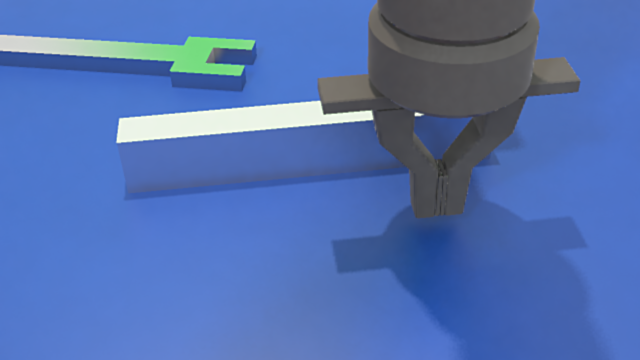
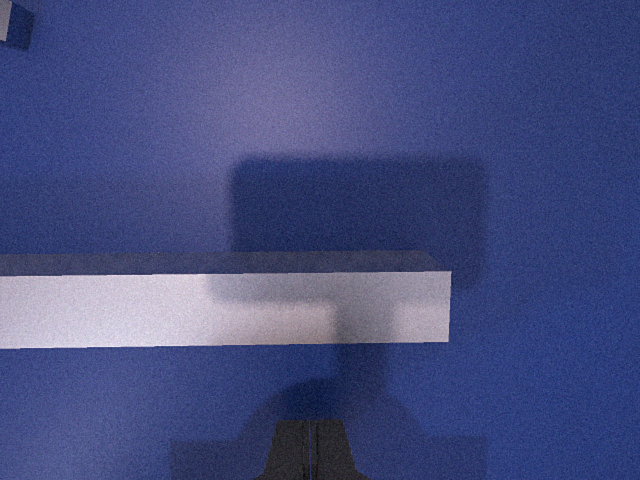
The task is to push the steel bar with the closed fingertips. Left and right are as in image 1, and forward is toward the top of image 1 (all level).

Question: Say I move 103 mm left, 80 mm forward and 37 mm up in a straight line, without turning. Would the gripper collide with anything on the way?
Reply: Yes.
